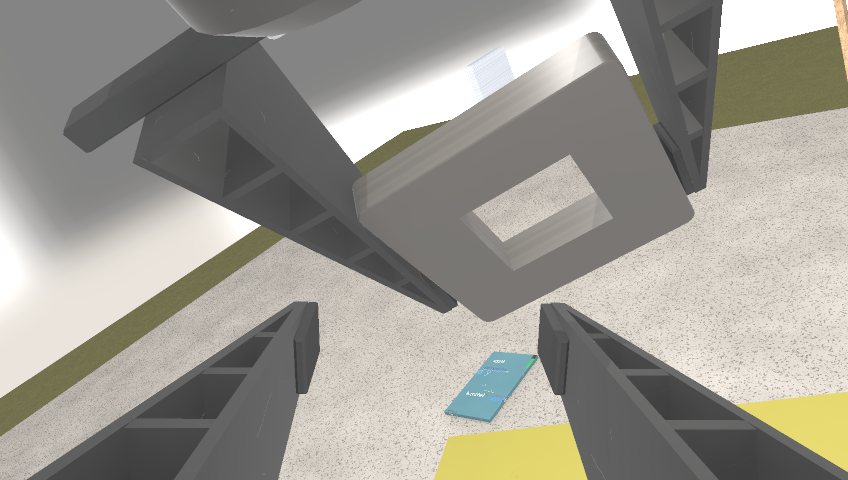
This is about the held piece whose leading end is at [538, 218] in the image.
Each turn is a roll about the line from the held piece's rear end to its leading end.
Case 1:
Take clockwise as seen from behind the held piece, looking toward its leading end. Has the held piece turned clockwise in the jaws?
yes
